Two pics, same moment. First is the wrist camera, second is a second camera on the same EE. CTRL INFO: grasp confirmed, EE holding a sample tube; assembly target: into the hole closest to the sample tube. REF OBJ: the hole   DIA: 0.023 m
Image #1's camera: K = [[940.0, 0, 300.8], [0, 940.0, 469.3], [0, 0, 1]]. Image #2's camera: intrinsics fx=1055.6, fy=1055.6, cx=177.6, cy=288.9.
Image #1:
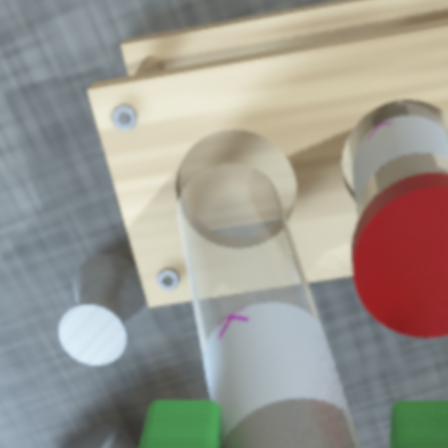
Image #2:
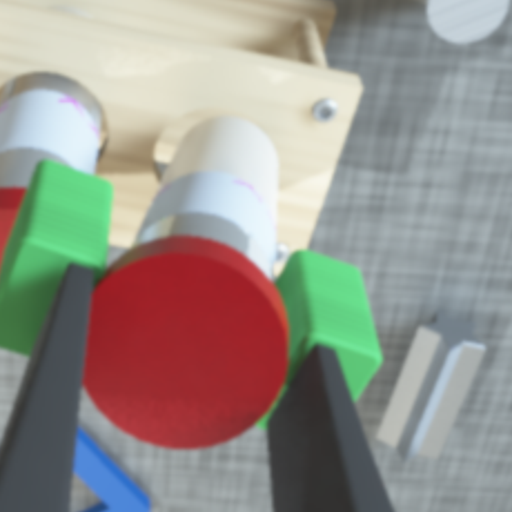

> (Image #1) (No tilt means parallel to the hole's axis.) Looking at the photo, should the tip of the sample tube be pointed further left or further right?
It should be pointed further right.
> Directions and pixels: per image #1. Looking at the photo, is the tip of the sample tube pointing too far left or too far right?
It's pointing too far left.
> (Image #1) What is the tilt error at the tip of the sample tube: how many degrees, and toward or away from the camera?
9° toward the camera
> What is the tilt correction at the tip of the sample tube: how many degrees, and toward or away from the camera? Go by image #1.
9° away from the camera
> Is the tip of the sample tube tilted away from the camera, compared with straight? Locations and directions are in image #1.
No
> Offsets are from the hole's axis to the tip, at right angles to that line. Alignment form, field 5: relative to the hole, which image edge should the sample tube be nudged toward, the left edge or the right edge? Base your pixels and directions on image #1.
Right edge
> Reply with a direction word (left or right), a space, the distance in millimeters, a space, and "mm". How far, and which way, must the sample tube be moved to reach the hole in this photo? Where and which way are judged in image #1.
right 0.9 mm
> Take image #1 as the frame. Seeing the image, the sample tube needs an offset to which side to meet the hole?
The right
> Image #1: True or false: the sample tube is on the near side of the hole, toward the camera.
False
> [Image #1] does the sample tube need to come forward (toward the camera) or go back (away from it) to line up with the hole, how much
forward, 2.1 mm
